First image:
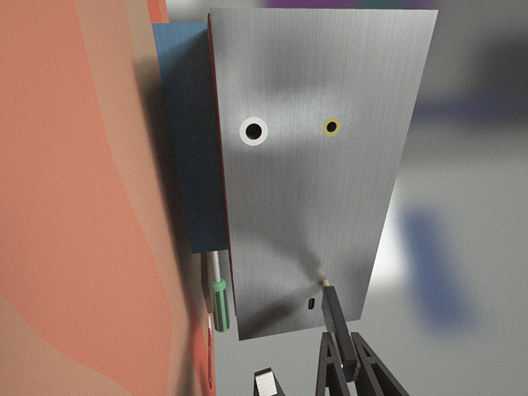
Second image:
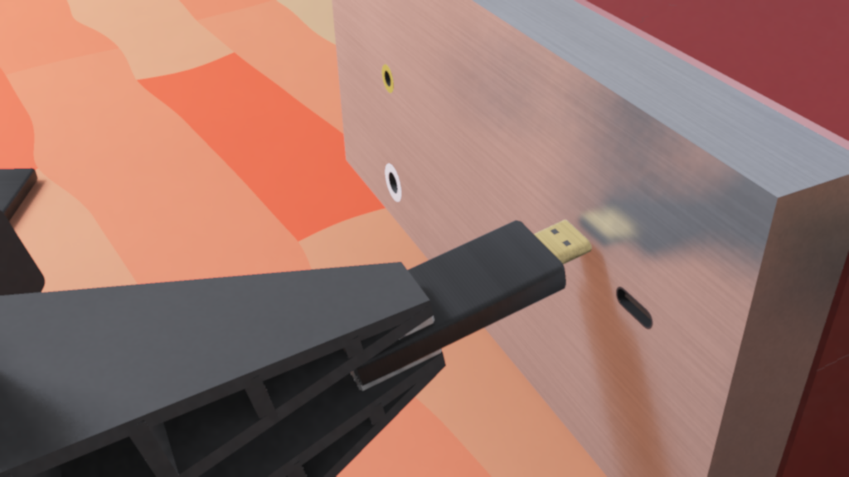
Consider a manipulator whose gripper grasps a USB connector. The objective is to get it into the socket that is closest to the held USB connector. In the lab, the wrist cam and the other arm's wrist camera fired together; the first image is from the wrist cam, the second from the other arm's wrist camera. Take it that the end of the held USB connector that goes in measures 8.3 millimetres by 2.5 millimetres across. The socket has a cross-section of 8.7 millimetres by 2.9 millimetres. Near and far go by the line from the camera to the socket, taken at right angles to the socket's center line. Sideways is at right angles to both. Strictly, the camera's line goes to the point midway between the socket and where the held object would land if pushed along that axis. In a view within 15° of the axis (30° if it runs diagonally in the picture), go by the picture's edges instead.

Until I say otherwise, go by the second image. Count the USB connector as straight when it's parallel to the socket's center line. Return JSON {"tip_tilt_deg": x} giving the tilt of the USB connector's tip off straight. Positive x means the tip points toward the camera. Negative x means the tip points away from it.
{"tip_tilt_deg": 8}
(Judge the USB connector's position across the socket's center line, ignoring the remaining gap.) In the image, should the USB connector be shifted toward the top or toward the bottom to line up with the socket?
Toward the bottom
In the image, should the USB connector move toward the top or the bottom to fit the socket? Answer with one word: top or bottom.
bottom
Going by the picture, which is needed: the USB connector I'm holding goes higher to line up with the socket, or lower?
lower
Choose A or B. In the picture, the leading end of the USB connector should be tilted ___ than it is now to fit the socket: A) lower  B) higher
A
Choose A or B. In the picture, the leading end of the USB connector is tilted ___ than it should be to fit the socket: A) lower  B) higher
B
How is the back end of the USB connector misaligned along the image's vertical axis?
Tilted down
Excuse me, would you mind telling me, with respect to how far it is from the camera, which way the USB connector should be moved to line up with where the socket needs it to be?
Nearer the camera
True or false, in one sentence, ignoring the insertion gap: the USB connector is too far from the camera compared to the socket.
True, it is too far from the camera.
